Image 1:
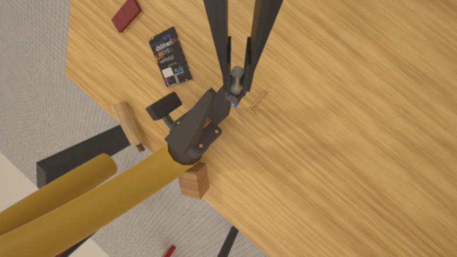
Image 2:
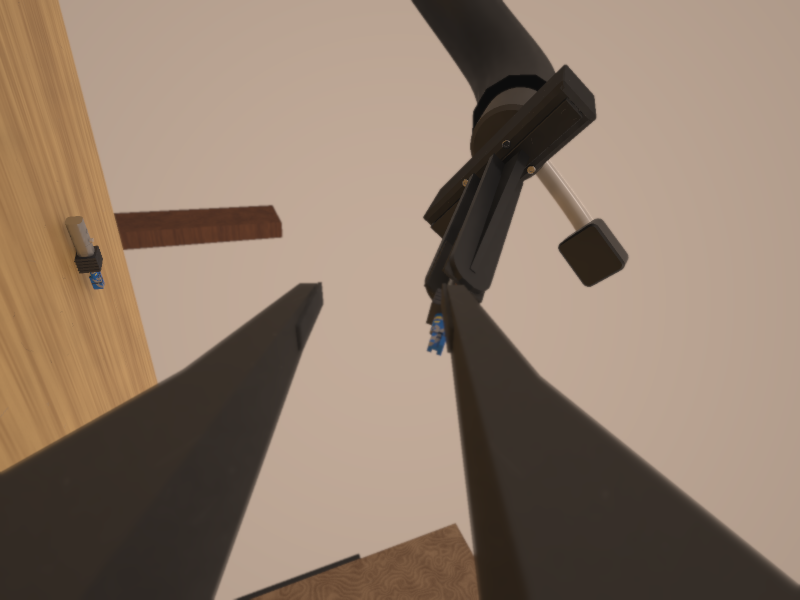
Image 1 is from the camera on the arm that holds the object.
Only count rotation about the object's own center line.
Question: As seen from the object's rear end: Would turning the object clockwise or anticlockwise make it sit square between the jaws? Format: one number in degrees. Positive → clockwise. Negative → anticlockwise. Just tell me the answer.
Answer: -29

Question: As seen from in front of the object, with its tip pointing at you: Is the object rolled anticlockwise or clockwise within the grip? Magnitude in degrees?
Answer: 29 deg anticlockwise

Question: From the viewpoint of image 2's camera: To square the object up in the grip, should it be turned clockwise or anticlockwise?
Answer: Clockwise

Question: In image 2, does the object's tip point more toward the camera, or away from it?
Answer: Toward
